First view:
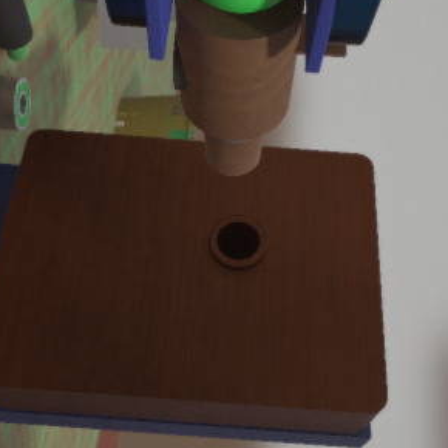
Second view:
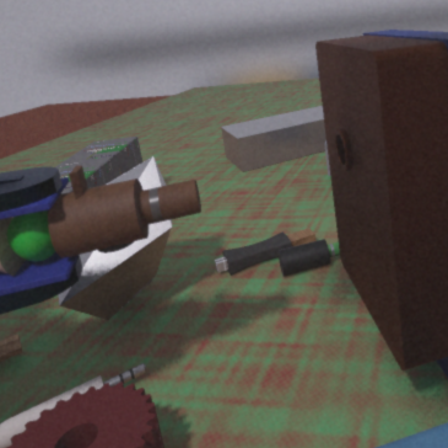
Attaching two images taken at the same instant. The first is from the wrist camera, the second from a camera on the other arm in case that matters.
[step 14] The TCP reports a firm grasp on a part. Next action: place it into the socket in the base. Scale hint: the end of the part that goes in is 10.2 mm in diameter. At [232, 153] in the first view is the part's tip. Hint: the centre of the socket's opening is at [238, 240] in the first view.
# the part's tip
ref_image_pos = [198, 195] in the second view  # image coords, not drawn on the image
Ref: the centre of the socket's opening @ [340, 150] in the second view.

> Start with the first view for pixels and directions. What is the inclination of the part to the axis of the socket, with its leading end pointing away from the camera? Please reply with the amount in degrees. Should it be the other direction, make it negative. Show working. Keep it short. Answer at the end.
If it were straight, the part would be seen about 35° from end-on
It's seen about 35° from end-on
Its rear end leans 35 - 35 = 0°
Answer: 0
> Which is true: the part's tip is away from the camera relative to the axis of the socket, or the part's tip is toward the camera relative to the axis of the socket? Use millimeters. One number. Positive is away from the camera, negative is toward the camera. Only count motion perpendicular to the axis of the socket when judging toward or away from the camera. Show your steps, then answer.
The first view: leading end at [232, 153], socket at [238, 240]
The second view: leading end at [198, 195], socket at [340, 150]
Let g be the gap along the axis, d the offset away from the first view's camera, and s the offset to the right in the first view
s ≈ -3.2 mm
In the first view it looks 15.3 mm out along the axis: 0.47 g + 0.88 d + 0.02 s = 15.3
In the second view it looks 44.6 mm out along the axis: 0.97 g + 0.21 d - 0.08 s = 44.6
Solving: g = 47.4 mm, d = -7.9 mm
Answer: -7.9
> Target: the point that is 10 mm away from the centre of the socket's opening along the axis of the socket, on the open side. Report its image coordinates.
[240, 220]
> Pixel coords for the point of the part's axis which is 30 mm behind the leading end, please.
[238, 32]
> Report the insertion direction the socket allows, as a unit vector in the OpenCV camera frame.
[-0.05, 0.52, 0.85]
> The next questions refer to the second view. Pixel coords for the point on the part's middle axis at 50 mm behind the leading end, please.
[10, 237]
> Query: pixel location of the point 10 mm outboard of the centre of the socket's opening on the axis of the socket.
[311, 155]
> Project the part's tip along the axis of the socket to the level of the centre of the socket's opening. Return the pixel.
[347, 166]
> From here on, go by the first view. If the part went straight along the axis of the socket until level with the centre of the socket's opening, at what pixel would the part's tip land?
[222, 266]
